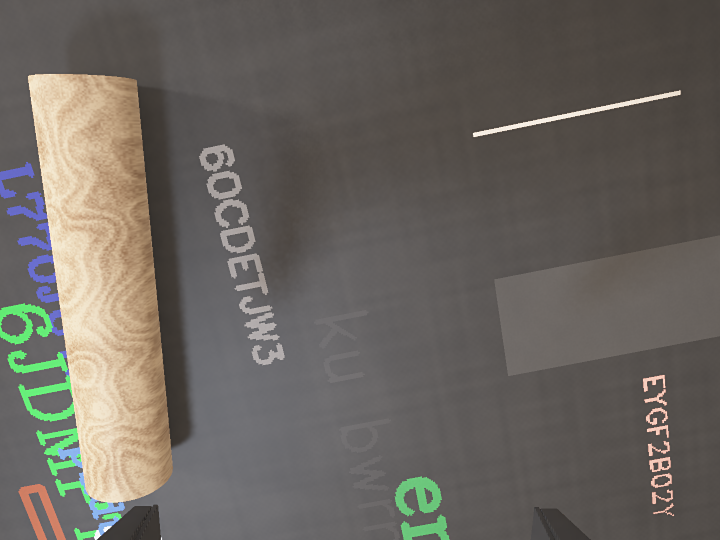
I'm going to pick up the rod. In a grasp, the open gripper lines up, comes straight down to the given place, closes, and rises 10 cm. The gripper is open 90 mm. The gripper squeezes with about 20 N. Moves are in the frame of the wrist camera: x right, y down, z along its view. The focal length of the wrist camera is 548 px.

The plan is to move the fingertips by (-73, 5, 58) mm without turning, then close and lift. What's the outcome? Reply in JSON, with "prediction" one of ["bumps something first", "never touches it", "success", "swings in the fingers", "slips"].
{"prediction": "success"}
